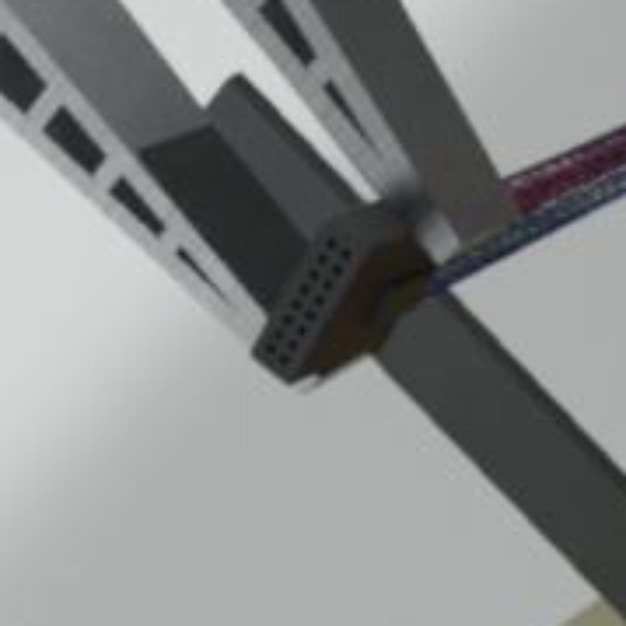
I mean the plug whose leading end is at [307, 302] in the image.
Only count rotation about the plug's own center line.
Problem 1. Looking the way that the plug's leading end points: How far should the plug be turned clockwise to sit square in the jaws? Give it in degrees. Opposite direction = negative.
-15.4
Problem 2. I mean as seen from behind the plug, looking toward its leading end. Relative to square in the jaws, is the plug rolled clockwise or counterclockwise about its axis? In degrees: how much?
15.4° clockwise
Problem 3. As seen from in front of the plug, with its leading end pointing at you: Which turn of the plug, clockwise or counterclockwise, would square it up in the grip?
clockwise
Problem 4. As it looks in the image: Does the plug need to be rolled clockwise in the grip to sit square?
yes
